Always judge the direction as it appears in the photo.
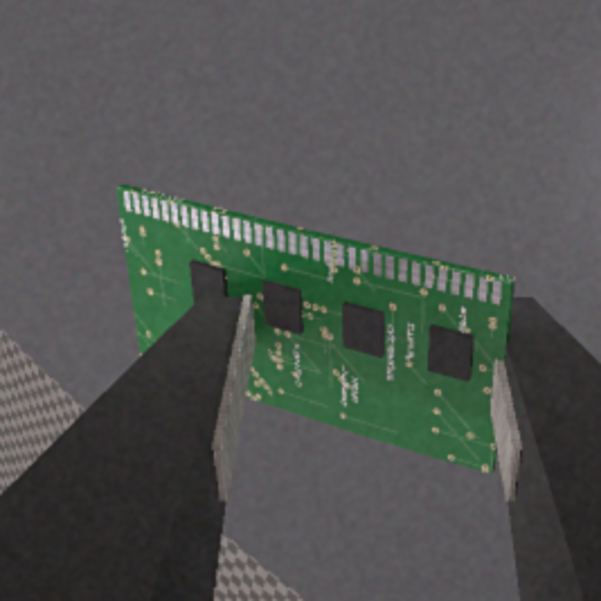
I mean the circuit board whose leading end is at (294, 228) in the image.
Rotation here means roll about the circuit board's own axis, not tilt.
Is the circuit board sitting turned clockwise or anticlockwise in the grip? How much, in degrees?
Clockwise, 26°
